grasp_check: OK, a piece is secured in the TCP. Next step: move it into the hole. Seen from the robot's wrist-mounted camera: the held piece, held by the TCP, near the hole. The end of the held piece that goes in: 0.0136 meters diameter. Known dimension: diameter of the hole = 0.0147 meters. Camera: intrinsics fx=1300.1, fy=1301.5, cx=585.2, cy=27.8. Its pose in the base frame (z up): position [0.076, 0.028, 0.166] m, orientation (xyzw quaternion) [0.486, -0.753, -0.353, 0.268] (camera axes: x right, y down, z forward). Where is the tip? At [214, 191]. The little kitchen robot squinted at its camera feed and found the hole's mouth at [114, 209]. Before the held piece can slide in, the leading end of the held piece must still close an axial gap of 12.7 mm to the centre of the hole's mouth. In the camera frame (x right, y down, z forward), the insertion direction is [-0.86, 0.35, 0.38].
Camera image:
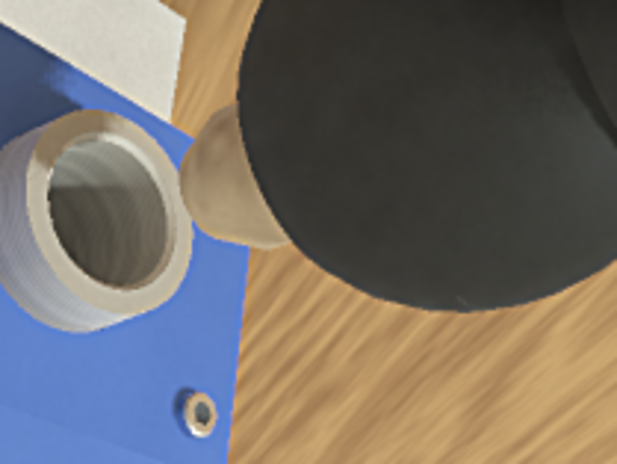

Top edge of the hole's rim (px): [85, 139]
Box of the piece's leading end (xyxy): [178, 144, 247, 239]
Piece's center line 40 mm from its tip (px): [594, 40]
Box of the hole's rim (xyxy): [52, 137, 171, 284]
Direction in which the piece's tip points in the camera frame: [-0.87, 0.35, 0.34]
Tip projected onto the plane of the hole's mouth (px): [114, 232]
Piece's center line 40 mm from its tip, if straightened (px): [586, 39]
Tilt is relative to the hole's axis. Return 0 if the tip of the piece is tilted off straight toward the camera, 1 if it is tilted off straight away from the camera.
0
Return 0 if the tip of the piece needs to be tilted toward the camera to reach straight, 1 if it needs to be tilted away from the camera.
1
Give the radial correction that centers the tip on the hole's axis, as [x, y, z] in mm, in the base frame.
[0.4, 0.1, -2.3]
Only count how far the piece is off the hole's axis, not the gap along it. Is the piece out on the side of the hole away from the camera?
No
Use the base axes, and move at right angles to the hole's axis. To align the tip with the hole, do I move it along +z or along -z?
-z
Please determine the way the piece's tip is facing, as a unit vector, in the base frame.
[-0.11, 0.99, 0.02]
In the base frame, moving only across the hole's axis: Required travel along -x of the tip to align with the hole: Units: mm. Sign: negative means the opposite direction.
-0.4
